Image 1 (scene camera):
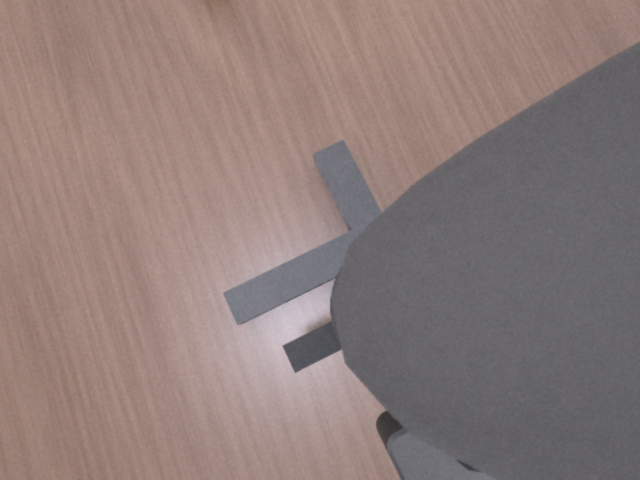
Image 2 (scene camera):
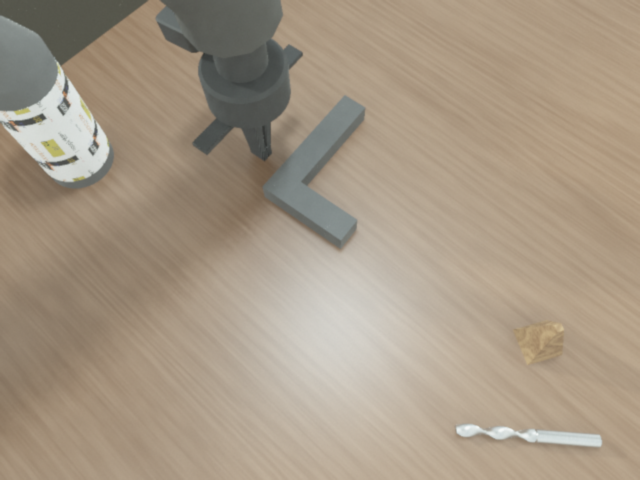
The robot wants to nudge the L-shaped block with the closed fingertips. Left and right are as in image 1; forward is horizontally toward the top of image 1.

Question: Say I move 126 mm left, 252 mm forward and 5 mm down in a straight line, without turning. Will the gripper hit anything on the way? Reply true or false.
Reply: true
